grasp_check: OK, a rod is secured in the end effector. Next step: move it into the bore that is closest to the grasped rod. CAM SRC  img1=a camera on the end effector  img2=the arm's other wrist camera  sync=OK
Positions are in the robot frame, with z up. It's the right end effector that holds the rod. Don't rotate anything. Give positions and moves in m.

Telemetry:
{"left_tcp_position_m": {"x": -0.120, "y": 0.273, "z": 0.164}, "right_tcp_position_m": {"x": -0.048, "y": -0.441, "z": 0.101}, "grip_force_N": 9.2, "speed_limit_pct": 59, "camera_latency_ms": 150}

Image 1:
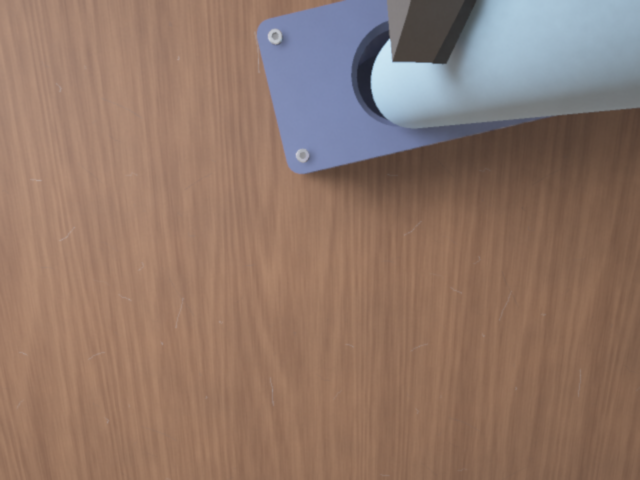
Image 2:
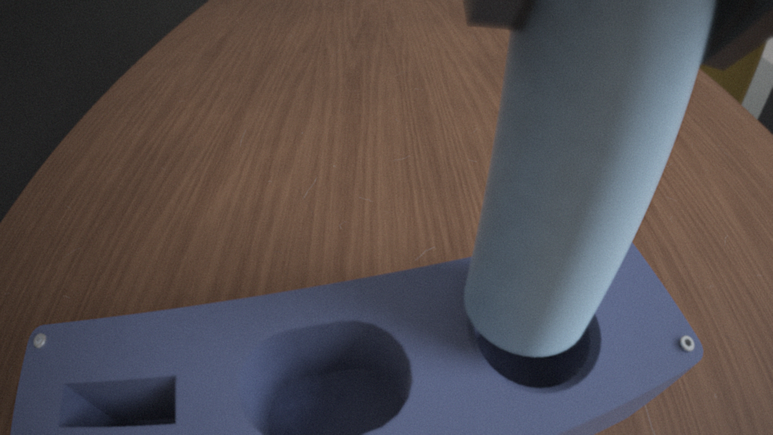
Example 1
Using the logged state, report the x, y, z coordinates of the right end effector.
{"x": -0.048, "y": -0.441, "z": 0.101}
